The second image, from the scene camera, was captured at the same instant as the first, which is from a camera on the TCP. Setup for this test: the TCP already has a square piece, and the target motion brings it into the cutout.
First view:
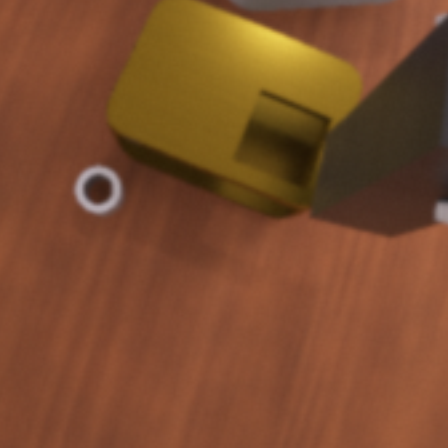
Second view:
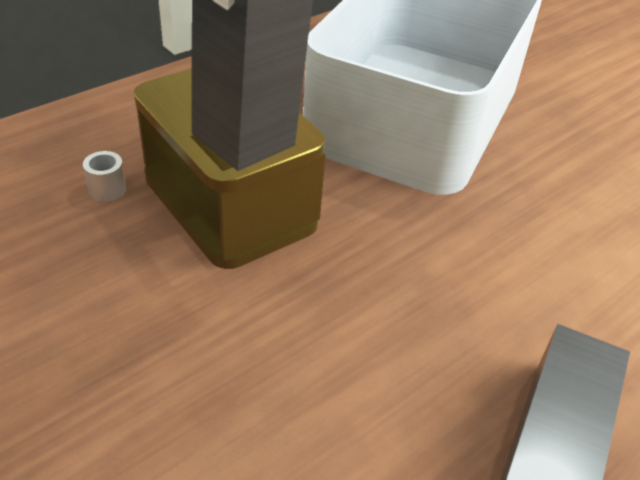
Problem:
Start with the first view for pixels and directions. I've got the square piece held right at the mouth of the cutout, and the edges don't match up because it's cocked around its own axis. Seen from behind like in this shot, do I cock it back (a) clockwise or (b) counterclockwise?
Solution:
a
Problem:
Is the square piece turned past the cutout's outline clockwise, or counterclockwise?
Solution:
counterclockwise
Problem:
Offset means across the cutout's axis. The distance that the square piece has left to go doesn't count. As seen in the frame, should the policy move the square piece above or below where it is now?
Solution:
Above
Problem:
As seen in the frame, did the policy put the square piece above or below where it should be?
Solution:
Below
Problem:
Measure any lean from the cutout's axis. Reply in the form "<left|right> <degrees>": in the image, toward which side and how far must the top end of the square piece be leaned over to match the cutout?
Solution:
left 3
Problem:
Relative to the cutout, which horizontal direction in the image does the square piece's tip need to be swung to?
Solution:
Right
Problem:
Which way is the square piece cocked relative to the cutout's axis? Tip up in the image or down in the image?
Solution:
Down
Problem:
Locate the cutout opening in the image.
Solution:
x=283, y=138
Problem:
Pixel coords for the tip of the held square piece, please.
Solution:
x=358, y=186
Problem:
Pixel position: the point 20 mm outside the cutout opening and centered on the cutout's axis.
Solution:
x=291, y=128
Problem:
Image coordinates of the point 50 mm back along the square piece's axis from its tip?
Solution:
x=407, y=158
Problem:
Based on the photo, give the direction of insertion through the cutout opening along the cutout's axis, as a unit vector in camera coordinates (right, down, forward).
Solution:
[-0.11, 0.25, 0.96]
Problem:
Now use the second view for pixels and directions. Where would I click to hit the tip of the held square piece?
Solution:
x=243, y=141
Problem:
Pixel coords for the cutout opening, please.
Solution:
x=234, y=143
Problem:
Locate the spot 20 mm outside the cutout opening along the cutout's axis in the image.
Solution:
x=234, y=111
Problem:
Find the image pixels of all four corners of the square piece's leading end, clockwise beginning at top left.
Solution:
x=195, y=135, x=248, y=114, x=291, y=147, x=238, y=171
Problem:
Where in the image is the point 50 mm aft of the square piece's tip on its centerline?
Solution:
x=249, y=47
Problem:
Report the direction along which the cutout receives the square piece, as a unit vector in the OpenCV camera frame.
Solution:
[-0.06, 0.72, 0.69]
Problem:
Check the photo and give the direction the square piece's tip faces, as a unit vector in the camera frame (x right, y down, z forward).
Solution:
[-0.12, 0.72, 0.68]
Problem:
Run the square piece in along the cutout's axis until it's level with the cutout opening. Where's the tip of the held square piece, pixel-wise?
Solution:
x=244, y=185
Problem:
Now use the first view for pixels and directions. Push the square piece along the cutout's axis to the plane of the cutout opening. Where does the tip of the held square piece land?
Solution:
x=340, y=195
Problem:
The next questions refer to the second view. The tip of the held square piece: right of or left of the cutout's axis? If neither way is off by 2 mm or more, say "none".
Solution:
Right
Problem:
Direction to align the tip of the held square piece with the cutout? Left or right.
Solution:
Left
